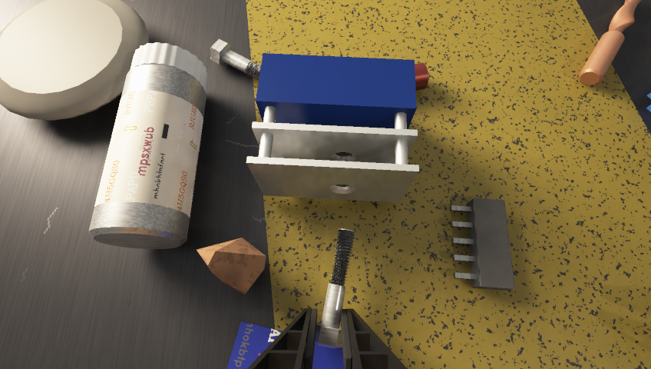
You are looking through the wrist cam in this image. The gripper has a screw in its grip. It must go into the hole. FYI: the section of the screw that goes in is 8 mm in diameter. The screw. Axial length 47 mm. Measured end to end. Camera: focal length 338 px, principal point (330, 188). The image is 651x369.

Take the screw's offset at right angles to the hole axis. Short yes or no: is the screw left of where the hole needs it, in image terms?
No
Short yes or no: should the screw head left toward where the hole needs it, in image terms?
Yes
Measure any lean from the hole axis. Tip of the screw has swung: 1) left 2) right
2
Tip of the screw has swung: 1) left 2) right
2
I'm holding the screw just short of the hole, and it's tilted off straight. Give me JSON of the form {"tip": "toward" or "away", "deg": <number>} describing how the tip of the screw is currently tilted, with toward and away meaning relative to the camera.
{"tip": "toward", "deg": 6}
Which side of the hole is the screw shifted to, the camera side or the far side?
The far side, 4 mm.
